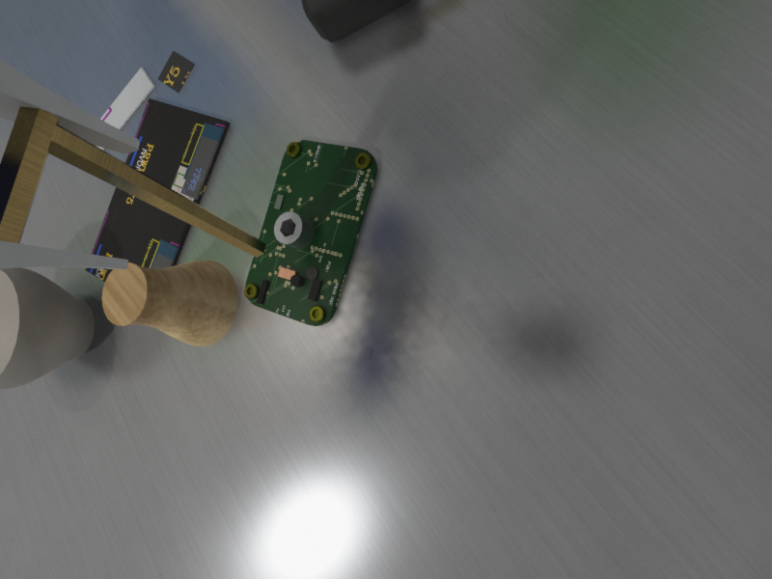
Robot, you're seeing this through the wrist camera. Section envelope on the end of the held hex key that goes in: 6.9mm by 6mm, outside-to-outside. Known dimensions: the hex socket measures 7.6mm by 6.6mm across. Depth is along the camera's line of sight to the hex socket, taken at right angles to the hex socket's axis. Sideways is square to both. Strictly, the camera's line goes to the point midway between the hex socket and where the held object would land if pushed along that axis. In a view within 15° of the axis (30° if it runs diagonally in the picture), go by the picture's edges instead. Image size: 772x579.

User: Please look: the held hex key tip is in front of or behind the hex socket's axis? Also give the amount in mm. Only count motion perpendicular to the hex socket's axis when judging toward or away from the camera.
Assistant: 0.5 mm behind
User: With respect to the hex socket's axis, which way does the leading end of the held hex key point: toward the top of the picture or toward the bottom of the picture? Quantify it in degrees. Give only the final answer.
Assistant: 6.9° down
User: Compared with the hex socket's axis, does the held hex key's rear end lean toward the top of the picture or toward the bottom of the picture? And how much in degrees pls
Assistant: 6.9° up
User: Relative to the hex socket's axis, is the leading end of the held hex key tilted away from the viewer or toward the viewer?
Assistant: toward
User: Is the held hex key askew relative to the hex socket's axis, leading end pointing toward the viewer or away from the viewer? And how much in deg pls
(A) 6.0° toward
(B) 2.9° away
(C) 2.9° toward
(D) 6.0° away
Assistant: C
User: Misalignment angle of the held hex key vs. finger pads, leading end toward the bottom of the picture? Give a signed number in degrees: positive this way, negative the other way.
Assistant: 10.0
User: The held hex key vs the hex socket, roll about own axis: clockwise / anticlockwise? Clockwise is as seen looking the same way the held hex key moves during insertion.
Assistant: anticlockwise
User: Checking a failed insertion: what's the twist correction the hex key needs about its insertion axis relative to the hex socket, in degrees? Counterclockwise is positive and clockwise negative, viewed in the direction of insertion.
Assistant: -12.4°
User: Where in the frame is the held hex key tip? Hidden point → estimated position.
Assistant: (259, 249)
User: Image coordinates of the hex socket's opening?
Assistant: (287, 227)
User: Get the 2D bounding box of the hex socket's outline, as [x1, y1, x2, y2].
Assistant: [280, 218, 295, 236]
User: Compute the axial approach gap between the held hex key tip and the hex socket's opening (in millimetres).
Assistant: 10.7
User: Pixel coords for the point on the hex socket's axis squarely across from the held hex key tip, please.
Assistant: (271, 220)
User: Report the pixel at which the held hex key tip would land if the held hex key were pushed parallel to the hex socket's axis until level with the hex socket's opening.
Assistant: (276, 254)
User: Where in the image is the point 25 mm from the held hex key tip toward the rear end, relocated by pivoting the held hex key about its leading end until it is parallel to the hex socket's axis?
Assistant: (208, 232)
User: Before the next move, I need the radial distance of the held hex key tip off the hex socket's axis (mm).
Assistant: 11.5
